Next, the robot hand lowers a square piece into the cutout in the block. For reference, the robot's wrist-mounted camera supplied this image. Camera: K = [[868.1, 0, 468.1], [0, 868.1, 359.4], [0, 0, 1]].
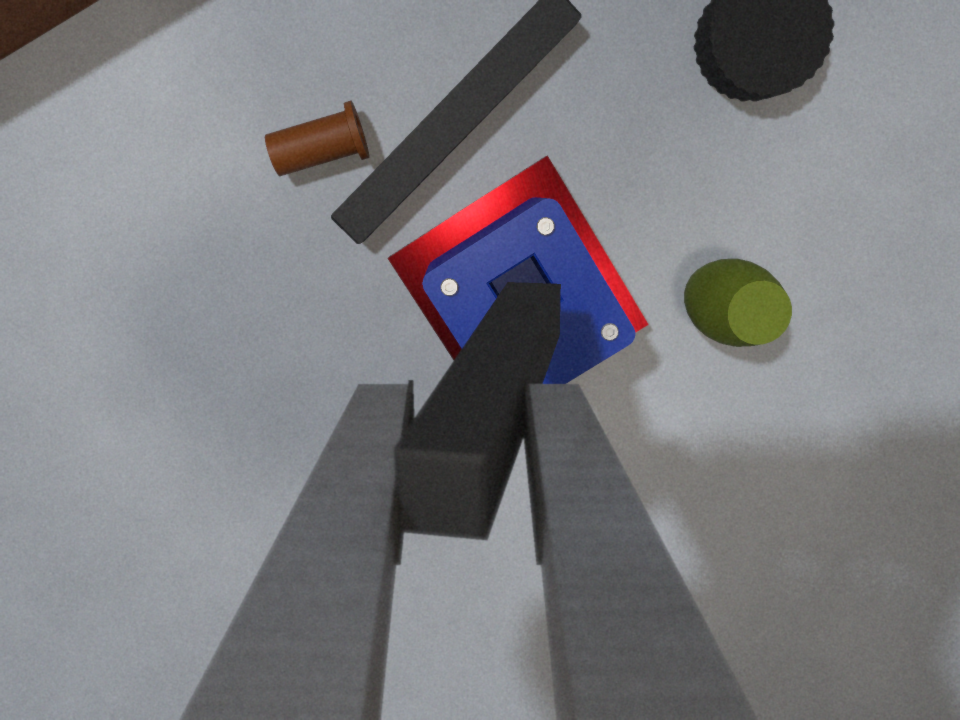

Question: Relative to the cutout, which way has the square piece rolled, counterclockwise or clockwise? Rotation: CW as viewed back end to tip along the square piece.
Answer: Clockwise
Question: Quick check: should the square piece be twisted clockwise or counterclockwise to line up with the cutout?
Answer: counterclockwise
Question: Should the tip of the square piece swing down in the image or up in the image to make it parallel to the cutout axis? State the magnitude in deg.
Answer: Down, 7.4°
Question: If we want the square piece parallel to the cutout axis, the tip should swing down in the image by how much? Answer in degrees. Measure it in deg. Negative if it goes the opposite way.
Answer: 7.4
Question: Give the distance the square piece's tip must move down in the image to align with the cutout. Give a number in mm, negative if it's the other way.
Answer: -0.2
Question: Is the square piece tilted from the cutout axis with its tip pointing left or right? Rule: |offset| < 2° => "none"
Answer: Right
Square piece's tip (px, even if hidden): (534, 307)
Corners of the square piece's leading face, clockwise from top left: (511, 284), (557, 286), (556, 331), (511, 329)
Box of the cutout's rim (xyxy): [488, 255, 561, 327]
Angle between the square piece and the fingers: 14.7°
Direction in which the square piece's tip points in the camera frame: [0.20, -0.31, 0.93]
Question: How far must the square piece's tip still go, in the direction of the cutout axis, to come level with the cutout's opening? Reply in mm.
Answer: Unclear when looking along the axis: about 13 to 35 mm. A side view would help.
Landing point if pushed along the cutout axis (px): (524, 292)
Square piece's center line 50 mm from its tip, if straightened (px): (562, 352)
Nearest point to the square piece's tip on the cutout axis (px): (535, 306)
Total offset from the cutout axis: 0.3 mm
